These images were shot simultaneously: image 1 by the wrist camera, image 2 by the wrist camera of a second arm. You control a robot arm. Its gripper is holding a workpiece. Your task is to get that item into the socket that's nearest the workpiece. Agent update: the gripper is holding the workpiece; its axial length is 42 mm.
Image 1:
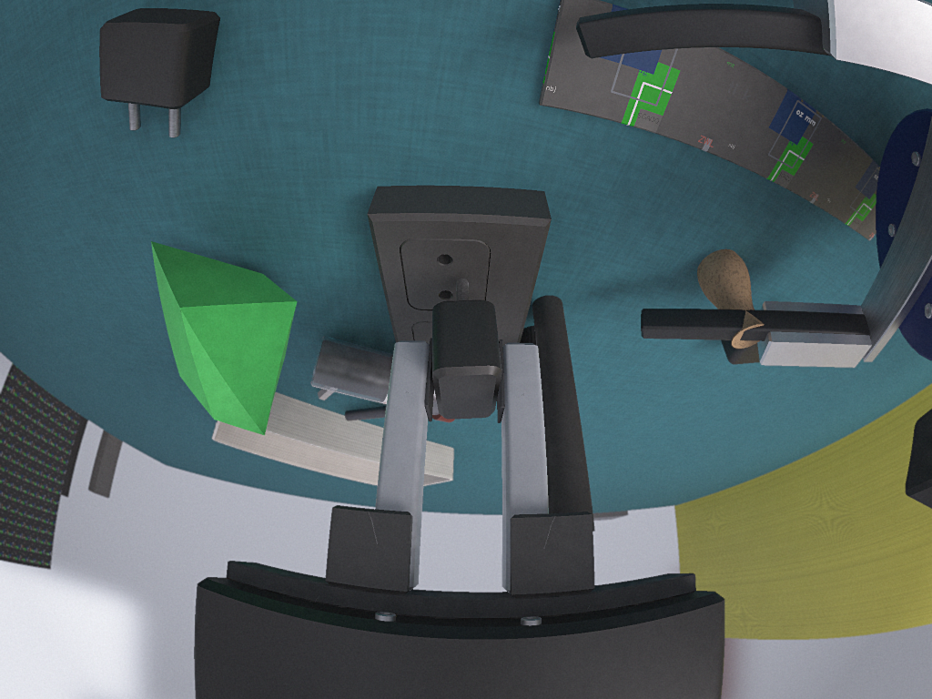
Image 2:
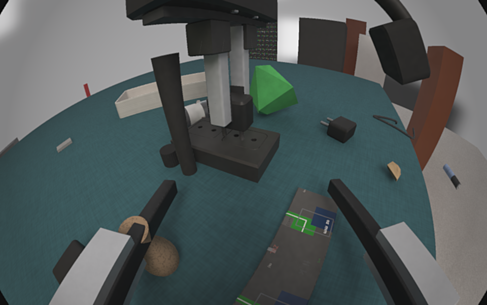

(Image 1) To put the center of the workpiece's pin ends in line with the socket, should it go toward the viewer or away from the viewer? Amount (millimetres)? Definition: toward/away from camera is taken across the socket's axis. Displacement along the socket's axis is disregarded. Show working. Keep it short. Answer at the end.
Image 1: tip at [462, 298], socket at [445, 278]
Image 2: tip at [233, 137], socket at [244, 137]
Let g be the gap along the axis, d the offset away from image 1's camera, and s the offset to the right in image 1
s ≈ 6.6 mm
In image 1 it looks 7.0 mm out along the axis: 0.73 g + 0.68 d - 0.02 s = 7.0
In image 2 it looks -11.2 mm across the axis (right is positive): -0.87 d - 0.49 s = -11.2
Solving: g = 1.2 mm, d = 9.2 mm
Final answer: Toward, 9.2 mm
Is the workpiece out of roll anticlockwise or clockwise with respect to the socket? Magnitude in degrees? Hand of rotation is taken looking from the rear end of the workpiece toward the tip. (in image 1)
Anticlockwise, 1°
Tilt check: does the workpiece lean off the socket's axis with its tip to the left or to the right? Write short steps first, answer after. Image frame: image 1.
Tip at [462, 298]
30 mm back along its center line: [465, 366]
If it were straight, that would be at [459, 366]
The difference has a component of 6.0 px to the right
At about 2.95 px/mm, that's 6.0 / 2.95 = 2.0 mm
Its rear end leans asin(2.0 / 30) = 4° that way, so its tip points to the left
Final answer: Left
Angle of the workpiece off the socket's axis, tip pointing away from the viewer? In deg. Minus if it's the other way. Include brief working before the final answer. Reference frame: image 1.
If it were straight, the workpiece would be seen about 50° from end-on
It's seen about 50° from end-on
Its rear end leans 50 - 50 = 0°
Final answer: 0
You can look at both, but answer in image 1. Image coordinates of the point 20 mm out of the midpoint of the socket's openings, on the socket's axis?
[442, 322]
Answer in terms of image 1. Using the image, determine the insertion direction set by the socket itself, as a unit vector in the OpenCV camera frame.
[0.03, -0.85, 0.52]
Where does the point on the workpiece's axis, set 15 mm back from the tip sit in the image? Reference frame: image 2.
[231, 124]
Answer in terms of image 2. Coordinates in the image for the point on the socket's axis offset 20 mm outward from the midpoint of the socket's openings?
[244, 118]
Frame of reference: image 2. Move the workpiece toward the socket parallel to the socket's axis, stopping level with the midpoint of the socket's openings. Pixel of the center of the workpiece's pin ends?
[233, 138]
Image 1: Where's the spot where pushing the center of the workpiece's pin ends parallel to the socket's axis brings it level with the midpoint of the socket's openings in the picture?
[462, 295]
